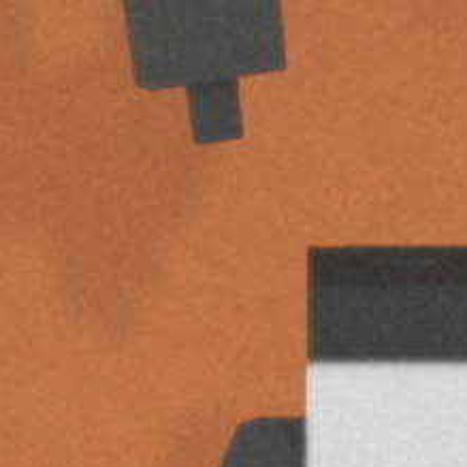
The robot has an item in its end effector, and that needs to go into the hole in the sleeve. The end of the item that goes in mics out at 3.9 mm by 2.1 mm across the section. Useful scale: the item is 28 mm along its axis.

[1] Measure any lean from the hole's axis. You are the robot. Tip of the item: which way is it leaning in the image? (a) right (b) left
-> a
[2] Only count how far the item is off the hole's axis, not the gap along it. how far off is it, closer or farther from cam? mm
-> farther, 7.4 mm
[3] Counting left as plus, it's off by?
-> 13.9 mm
